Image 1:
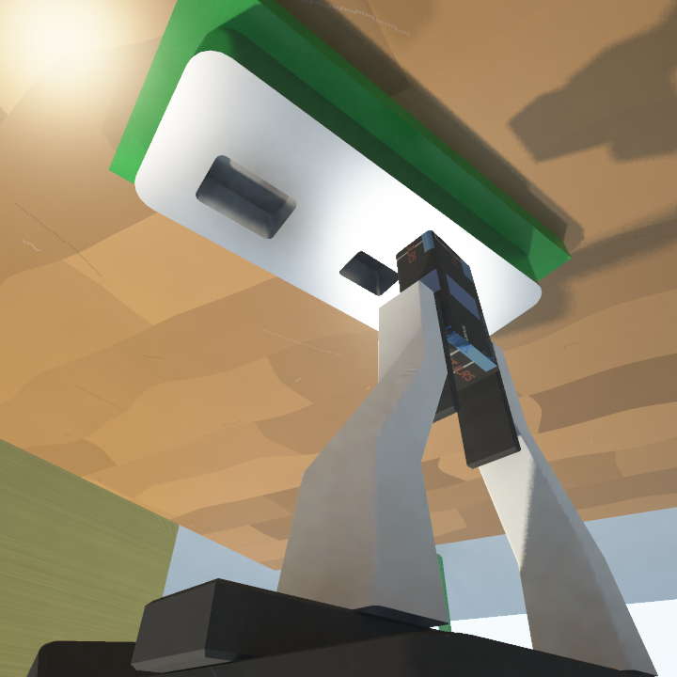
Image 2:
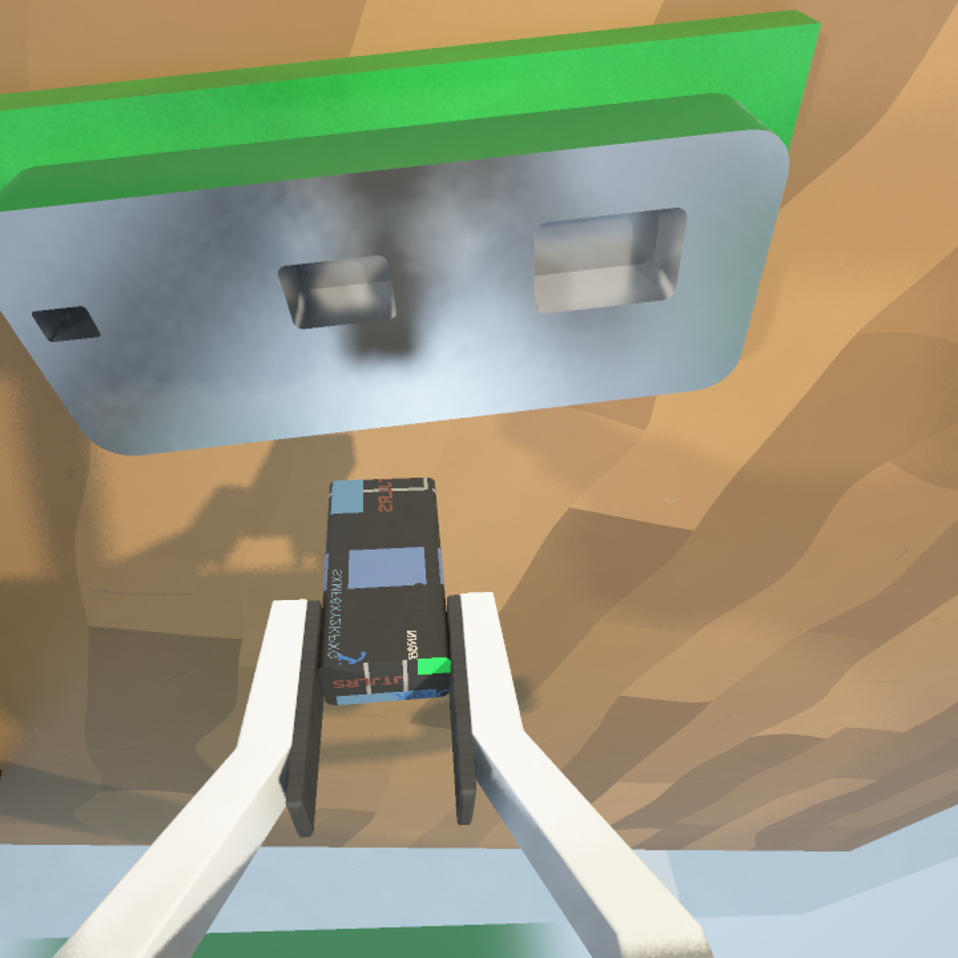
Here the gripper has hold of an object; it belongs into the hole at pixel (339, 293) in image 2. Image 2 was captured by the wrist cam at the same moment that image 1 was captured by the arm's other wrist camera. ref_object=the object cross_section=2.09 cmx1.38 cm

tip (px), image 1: (433, 262)
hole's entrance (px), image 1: (370, 274)
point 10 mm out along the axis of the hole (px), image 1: (371, 292)
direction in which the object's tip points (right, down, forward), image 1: [0.01, -0.73, 0.68]
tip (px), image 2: (383, 502)
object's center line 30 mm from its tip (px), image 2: (386, 630)
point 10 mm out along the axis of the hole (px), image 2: (336, 321)
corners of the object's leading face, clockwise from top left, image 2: (328, 480), (435, 477), (434, 521), (335, 526)
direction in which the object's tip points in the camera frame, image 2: [-0.11, -0.72, 0.68]
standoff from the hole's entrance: 27 mm
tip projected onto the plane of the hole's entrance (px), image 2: (384, 416)
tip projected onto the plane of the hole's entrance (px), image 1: (423, 211)
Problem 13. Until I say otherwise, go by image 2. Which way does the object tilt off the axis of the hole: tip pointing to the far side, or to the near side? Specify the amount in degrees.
near side, 1 degree
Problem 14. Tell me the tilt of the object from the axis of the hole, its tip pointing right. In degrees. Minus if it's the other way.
-1
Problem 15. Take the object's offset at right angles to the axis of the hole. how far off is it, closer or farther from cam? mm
farther, 31 mm
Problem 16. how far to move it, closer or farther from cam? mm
closer, 31 mm
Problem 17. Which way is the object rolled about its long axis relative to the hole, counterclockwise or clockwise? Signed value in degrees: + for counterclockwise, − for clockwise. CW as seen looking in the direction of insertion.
-7
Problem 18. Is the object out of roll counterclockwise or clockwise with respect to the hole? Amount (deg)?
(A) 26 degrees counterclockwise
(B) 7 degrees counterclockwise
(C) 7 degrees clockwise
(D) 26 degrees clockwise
C
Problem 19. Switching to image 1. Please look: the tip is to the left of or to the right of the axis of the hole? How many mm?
right, 22 mm
